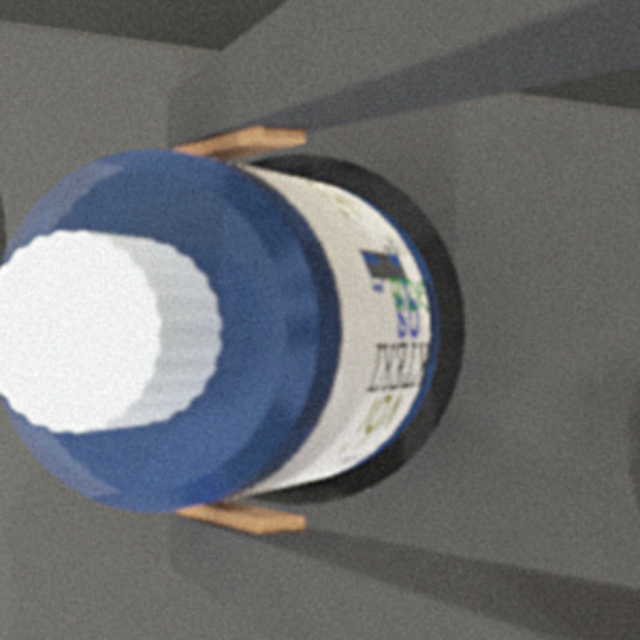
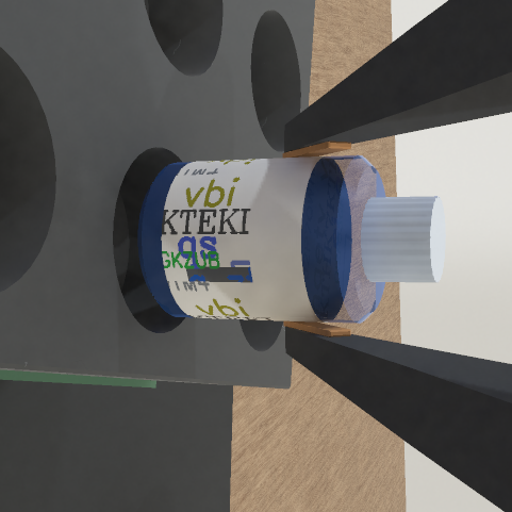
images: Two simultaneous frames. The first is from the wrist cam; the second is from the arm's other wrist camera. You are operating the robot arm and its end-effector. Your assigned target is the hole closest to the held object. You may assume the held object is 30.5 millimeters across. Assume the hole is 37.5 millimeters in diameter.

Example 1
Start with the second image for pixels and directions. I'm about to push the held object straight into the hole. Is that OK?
Yes. It's lined up and straight, so push it straight in.
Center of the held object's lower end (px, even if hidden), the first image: (302, 331)
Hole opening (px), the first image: (293, 330)
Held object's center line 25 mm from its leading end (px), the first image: (210, 331)
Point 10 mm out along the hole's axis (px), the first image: (259, 331)
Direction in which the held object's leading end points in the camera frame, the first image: [0.41, -0.07, 0.91]
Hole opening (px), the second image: (163, 241)
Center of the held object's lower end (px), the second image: (172, 240)
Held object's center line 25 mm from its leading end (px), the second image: (290, 240)
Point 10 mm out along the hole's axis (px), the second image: (208, 240)
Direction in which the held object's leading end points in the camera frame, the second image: [-0.93, -0.02, 0.35]
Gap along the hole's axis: 3.2 mm
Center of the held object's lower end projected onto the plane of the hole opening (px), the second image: (158, 240)
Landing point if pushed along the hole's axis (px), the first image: (313, 331)

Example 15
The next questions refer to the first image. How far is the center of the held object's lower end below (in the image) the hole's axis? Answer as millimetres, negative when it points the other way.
0.1
